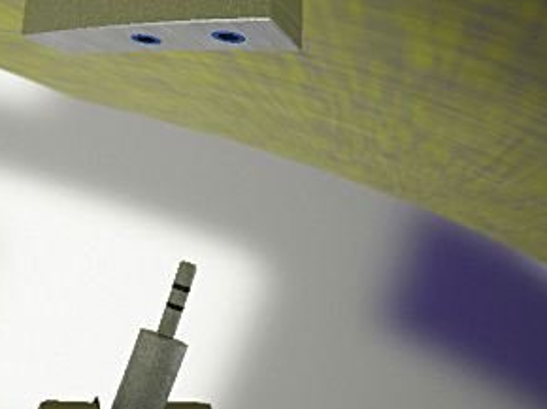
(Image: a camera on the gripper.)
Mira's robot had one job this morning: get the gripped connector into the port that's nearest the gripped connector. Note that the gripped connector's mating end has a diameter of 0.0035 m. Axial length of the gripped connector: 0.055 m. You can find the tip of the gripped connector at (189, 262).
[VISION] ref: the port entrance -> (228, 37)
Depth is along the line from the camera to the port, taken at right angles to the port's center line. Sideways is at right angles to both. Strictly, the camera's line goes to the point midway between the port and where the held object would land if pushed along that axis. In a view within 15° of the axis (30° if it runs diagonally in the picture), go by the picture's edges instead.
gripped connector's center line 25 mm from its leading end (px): (143, 393)
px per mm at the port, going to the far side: 1.7
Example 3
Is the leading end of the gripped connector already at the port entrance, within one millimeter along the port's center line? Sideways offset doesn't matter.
no
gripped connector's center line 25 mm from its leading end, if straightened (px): (156, 395)
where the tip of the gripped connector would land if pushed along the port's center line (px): (220, 33)
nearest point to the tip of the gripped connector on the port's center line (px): (197, 263)
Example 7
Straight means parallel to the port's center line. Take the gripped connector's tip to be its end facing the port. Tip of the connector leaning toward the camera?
No
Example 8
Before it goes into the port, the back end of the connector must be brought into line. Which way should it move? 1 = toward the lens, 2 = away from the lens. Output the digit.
2
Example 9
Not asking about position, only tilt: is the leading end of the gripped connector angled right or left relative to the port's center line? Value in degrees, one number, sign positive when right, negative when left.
+6
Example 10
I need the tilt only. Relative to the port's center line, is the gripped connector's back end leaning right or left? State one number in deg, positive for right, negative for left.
-6
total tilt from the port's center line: 7°
